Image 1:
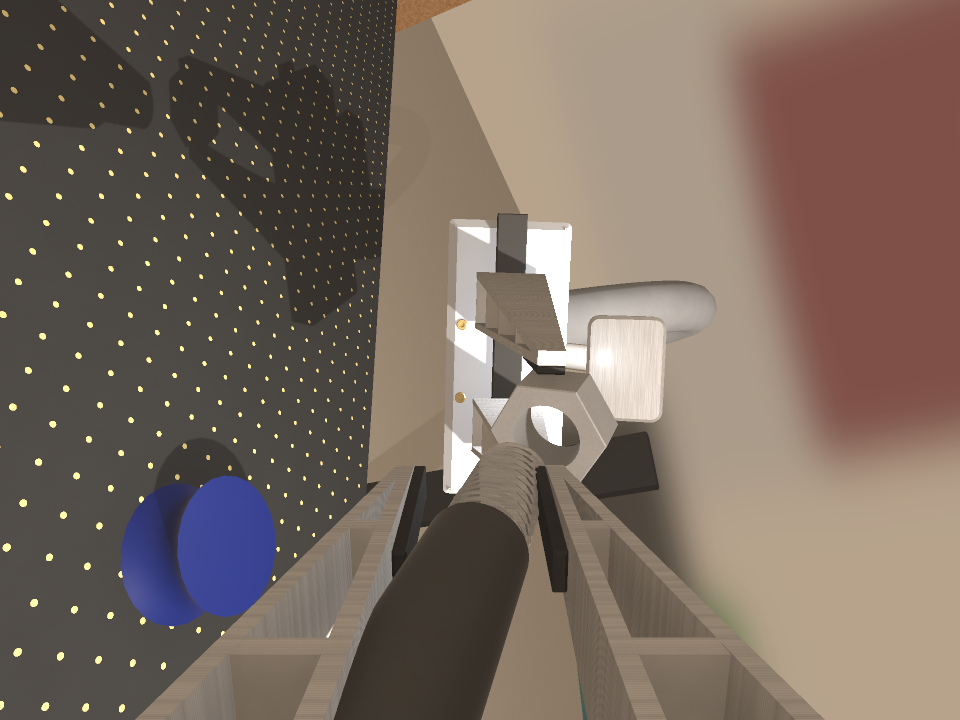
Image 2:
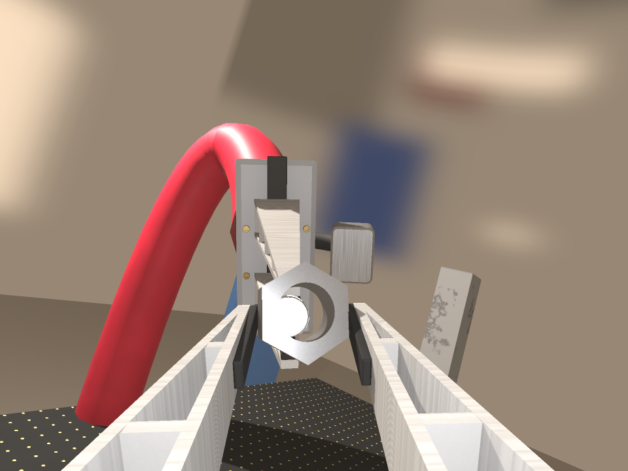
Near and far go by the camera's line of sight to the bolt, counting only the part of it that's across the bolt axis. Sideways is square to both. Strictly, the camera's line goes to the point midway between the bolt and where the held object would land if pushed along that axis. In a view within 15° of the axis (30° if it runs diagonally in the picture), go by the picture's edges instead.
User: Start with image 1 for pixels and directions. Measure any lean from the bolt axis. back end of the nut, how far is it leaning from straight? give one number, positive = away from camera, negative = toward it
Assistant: -9°

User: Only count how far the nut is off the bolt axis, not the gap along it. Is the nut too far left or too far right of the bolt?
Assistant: right

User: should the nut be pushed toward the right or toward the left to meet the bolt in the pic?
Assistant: toward the left

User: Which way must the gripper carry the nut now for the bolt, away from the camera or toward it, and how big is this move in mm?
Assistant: Away from the camera, 3 mm.

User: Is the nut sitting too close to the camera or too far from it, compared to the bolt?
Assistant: Too close

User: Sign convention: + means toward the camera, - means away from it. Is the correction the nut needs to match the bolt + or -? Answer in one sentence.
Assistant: The correction is -.

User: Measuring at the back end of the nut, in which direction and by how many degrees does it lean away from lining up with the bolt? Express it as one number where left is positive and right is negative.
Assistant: -7°
